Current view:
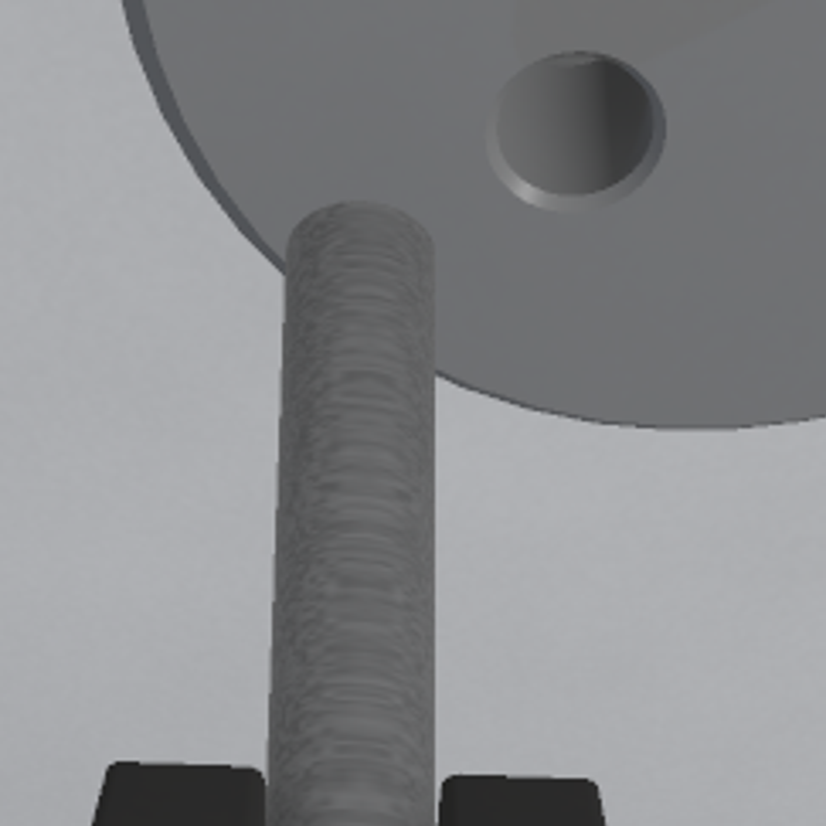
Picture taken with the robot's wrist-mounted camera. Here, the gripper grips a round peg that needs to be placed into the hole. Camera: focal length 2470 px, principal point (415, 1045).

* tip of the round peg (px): (360, 256)
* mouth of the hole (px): (575, 134)
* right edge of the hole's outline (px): (654, 133)
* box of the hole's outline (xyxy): [496, 62, 653, 202]
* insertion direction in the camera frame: [0.01, -0.81, 0.59]
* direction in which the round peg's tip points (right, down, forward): [0.00, -0.90, 0.44]
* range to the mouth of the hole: 13.1 cm
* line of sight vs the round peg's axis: 46°
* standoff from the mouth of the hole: 0.009 m
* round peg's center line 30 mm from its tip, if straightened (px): (343, 712)
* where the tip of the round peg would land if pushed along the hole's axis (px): (364, 148)
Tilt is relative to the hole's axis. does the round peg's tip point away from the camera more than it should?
no
